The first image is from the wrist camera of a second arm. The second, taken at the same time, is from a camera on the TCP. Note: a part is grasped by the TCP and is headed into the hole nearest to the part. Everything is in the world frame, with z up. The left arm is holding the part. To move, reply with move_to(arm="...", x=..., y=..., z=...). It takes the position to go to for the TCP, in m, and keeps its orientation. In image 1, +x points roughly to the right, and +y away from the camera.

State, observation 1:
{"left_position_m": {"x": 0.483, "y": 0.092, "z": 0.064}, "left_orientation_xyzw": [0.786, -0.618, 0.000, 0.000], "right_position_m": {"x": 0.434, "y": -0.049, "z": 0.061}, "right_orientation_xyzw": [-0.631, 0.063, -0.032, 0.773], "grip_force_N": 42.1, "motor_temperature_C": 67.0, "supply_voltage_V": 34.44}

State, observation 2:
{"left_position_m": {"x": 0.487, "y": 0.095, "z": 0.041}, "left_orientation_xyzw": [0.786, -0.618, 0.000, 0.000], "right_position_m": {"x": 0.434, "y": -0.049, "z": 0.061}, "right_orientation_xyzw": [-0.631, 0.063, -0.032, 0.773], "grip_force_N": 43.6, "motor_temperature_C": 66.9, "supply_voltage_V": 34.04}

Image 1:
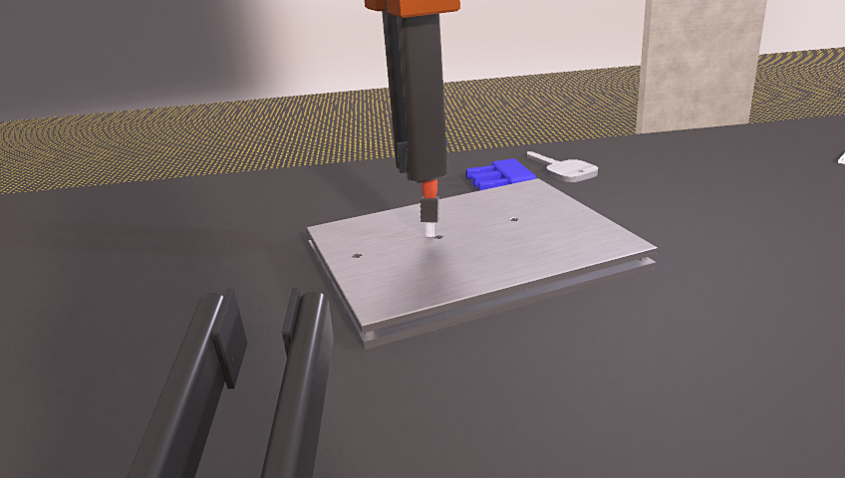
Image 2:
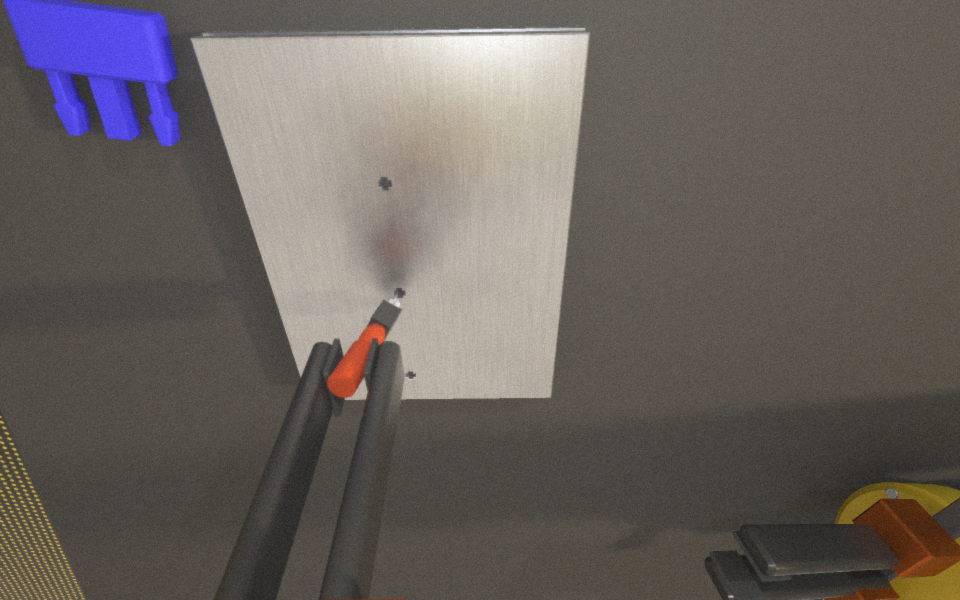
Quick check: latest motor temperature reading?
66.9 C

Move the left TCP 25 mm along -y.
move_to(arm="left", x=0.487, y=0.070, z=0.041)

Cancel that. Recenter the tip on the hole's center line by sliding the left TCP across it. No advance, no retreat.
move_to(arm="left", x=0.491, y=0.094, z=0.041)
